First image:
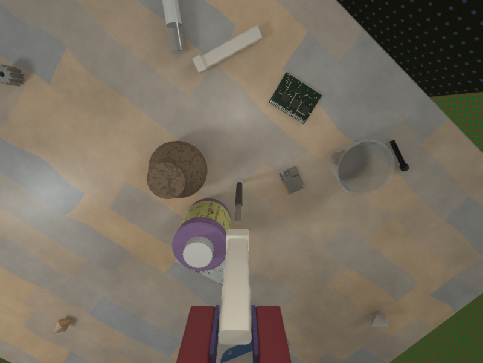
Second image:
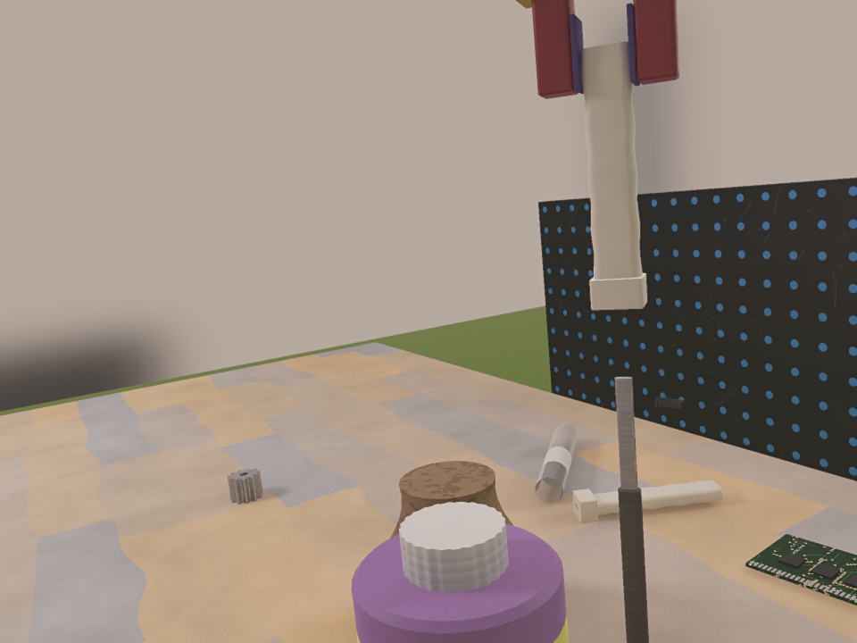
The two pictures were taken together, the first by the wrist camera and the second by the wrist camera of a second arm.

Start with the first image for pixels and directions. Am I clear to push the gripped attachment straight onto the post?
Yes. It's lined up and straight, so guide it straight on.
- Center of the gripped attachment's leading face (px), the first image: (237, 236)
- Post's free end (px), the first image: (238, 222)
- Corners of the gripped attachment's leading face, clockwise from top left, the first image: (226, 229), (248, 229), (248, 244), (227, 244)
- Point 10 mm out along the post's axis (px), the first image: (238, 228)
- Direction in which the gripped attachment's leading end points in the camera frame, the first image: [0.00, -0.28, 0.96]
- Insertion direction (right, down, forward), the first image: [0.00, -0.28, 0.96]
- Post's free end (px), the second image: (623, 377)
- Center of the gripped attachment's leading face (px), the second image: (619, 306)
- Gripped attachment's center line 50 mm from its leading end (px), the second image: (610, 141)
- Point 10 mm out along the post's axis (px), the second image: (621, 346)
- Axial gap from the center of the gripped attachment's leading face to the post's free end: 23 mm
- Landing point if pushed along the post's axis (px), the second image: (623, 377)
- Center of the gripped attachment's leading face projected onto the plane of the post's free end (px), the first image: (238, 222)
